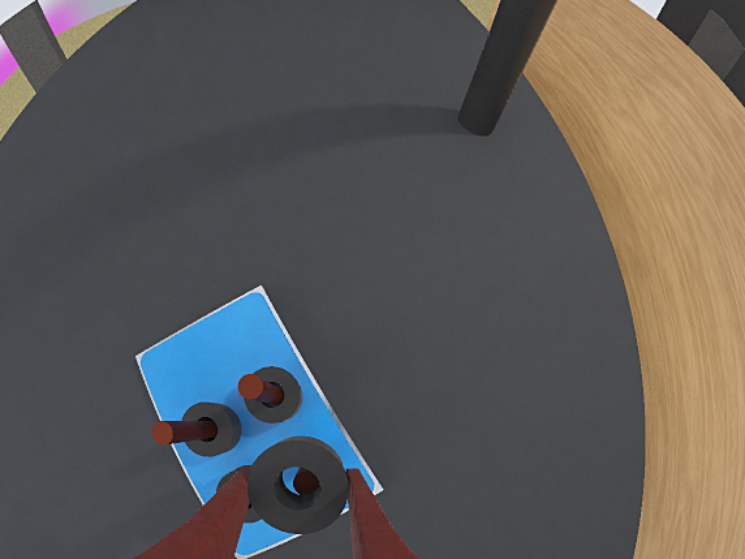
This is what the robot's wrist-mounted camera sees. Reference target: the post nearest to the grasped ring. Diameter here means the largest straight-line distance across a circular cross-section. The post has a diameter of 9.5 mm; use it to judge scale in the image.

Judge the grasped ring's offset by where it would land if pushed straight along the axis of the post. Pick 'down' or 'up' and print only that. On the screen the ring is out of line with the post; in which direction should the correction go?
down

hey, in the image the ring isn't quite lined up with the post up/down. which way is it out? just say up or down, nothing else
up

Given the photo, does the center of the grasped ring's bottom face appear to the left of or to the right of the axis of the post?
left

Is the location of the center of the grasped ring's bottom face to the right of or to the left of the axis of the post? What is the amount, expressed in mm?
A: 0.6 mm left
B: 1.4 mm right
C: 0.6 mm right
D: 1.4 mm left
D

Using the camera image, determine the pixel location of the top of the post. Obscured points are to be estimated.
[306, 483]

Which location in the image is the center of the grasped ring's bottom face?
[302, 476]

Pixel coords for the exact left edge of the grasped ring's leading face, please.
[260, 474]

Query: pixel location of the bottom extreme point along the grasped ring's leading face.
[302, 515]

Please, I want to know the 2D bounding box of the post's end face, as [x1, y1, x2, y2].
[293, 471, 319, 496]

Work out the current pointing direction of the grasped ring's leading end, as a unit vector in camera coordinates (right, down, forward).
[0.00, 0.35, 0.94]

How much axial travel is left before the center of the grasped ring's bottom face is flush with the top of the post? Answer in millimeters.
Unclear from nearly end-on: probably 0 to 8 mm. A look from the side would help.

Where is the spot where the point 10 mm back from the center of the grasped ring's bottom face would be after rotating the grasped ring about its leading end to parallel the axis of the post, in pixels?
[300, 482]
